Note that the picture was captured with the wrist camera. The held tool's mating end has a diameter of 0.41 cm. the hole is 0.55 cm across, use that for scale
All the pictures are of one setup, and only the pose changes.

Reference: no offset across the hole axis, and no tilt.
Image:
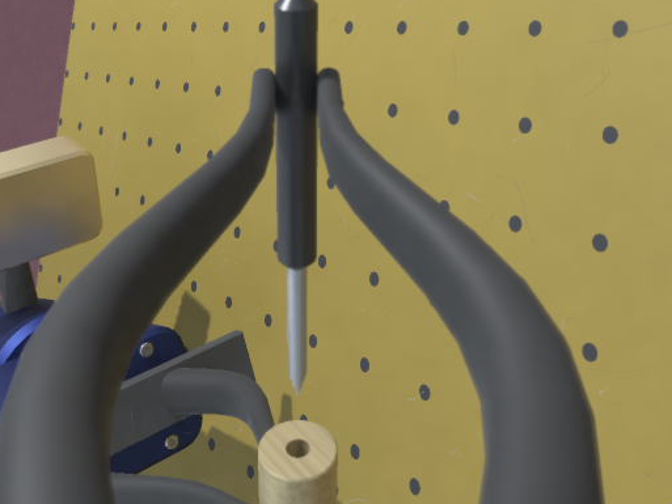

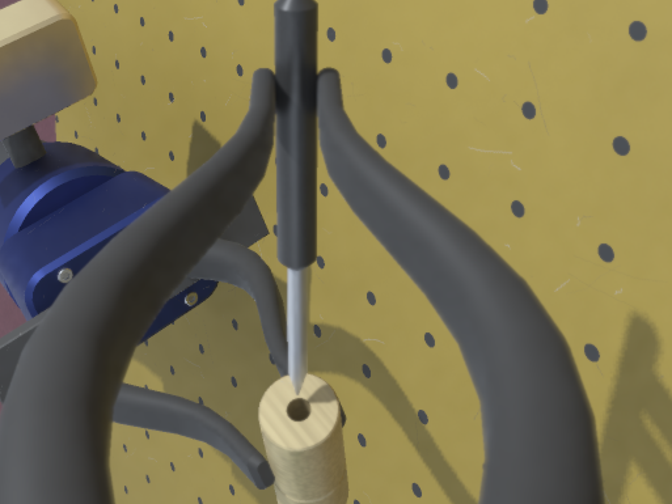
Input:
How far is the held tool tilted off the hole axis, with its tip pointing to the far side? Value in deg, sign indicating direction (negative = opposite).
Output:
-19
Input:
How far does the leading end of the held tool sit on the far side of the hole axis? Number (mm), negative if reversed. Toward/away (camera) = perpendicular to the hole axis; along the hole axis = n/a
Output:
2.0
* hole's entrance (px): [298, 409]
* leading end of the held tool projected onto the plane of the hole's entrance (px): [298, 401]
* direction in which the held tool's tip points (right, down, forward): [0.00, 0.94, 0.35]
